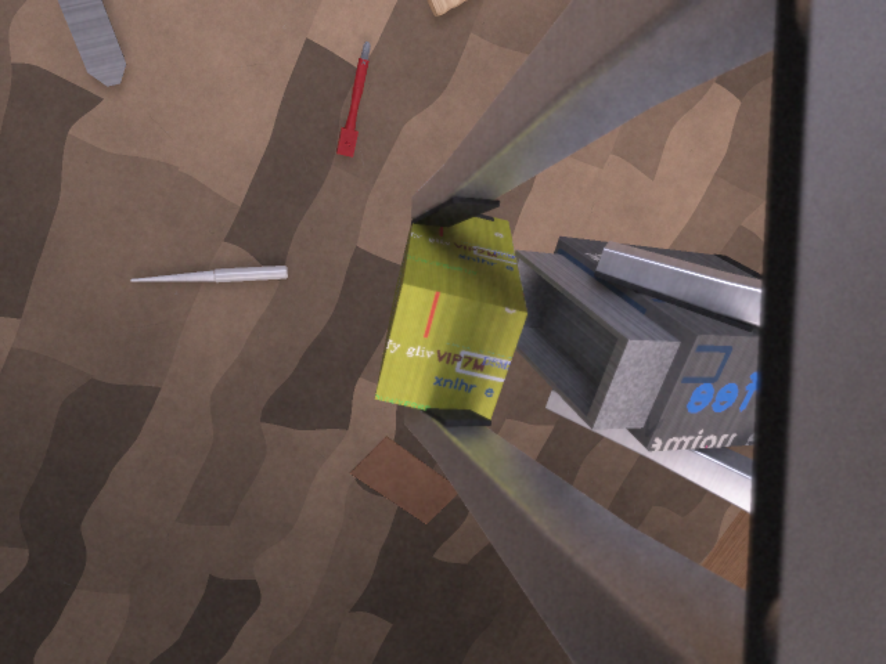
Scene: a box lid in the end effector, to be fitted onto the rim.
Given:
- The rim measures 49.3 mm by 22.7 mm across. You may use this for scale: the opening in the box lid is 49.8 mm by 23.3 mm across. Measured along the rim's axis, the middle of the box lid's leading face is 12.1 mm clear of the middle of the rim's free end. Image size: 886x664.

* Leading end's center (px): (500, 311)
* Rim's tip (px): (550, 331)
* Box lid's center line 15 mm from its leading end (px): (439, 297)
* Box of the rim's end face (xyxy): [492, 249, 628, 429]
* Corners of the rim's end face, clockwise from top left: (515, 249), (628, 339), (592, 429), (492, 325)
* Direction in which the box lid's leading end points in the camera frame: [0.97, 0.22, 0.10]
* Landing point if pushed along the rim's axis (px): (542, 313)
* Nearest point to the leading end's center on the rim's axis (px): (508, 329)
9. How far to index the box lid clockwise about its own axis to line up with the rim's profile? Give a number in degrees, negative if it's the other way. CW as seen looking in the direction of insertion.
-4
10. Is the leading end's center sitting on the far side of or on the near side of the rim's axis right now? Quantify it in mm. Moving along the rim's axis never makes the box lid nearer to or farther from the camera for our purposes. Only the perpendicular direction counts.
4 mm to the far side
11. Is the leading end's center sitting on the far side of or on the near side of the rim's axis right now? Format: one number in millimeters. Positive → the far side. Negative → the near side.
4
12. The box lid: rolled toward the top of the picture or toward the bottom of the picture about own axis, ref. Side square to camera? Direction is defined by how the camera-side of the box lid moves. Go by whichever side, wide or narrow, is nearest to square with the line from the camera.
Down
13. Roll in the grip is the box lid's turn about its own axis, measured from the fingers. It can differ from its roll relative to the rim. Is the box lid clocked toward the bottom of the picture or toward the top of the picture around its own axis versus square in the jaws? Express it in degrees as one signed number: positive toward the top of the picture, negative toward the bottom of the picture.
-27
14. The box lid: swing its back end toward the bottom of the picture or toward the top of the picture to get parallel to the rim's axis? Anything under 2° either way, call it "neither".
Down
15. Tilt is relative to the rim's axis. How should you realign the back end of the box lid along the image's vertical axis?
Tilt it down
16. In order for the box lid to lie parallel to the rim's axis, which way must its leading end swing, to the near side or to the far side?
Far side
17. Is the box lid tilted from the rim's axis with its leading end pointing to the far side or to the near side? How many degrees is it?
22° to the near side
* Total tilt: 24°
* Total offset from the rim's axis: 6 mm
